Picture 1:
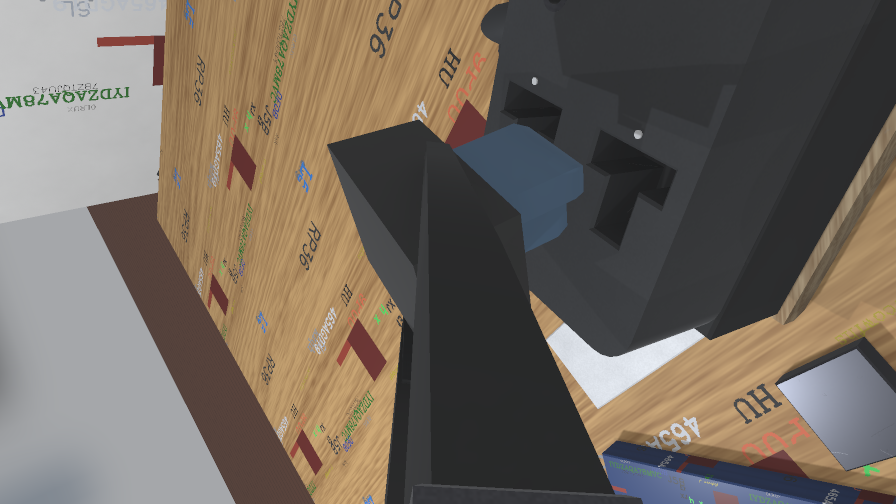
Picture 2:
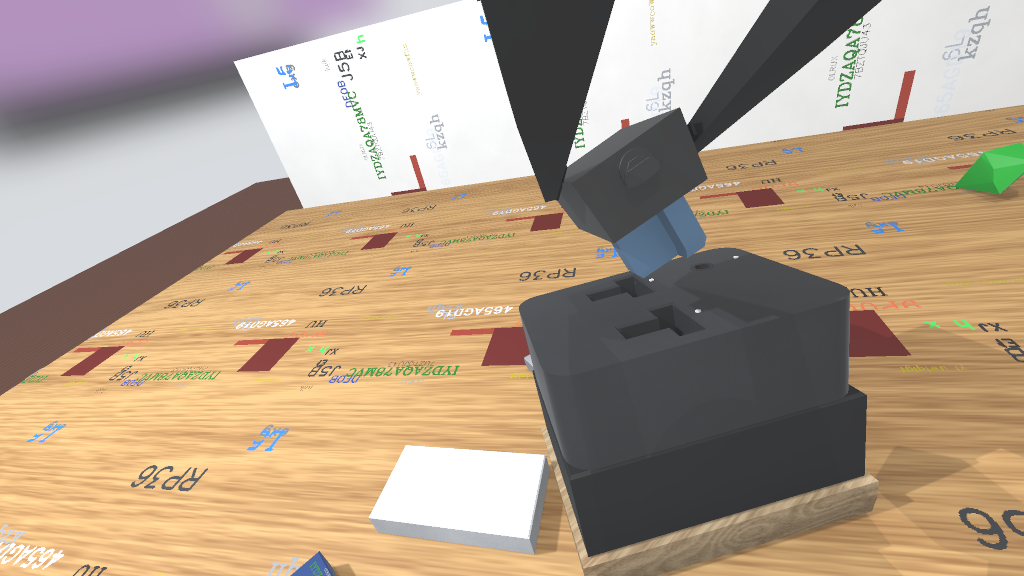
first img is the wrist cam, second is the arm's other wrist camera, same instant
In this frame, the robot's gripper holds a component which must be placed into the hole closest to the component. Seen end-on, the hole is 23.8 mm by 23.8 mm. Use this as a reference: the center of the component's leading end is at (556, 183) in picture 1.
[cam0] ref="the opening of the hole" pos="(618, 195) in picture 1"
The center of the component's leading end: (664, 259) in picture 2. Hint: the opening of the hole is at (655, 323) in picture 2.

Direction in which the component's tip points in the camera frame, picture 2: [0.57, 0.79, 0.24]
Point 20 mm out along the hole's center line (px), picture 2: (647, 269)
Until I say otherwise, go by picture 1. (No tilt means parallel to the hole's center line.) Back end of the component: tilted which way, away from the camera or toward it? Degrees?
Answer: Away from the camera, 15°
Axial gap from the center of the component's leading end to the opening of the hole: 21.9 mm
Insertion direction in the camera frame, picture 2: [0.23, 0.92, 0.32]
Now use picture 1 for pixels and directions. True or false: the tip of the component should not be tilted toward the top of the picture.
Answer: True
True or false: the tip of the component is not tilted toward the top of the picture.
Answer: False
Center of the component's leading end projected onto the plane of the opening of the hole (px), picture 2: (672, 319)
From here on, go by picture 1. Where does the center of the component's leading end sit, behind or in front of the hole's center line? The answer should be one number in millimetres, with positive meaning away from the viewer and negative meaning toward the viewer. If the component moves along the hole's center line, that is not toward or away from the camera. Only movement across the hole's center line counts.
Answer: -3.5
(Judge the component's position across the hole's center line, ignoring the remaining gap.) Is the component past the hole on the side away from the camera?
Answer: No
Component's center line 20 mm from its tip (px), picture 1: (476, 220)
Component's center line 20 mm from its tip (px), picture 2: (634, 208)
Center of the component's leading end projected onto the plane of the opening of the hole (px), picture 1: (626, 173)
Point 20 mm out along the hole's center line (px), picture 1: (555, 205)
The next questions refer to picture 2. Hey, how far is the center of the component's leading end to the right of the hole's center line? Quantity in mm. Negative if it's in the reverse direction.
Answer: 5.6
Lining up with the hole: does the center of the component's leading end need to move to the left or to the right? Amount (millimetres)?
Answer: 5.6 mm left
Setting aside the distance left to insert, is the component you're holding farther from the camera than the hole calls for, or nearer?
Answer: Farther
